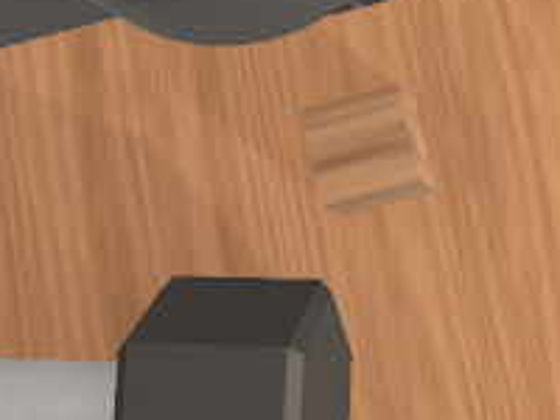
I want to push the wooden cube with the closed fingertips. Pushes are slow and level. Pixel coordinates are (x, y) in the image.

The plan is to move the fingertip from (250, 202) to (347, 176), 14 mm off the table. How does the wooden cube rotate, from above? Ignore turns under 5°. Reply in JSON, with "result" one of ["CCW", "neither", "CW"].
{"result": "CCW"}
